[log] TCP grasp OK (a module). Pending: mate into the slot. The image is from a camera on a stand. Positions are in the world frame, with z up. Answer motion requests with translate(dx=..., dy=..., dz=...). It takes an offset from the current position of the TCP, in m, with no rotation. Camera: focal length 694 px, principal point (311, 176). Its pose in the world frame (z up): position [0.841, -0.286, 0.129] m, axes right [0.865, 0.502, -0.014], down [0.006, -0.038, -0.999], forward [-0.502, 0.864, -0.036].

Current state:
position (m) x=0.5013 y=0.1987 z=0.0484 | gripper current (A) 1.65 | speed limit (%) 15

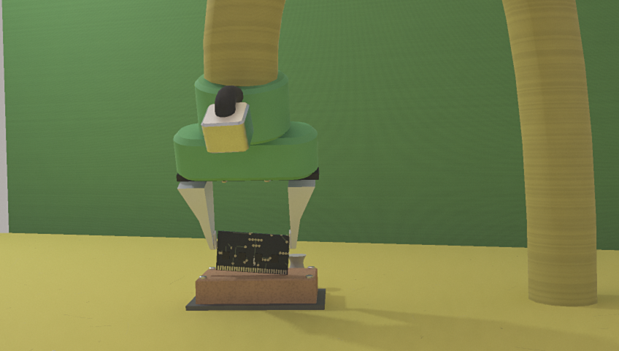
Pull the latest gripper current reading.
1.65 A

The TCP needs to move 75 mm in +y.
translate(dx=0.0000, dy=0.0750, dz=0.0000)
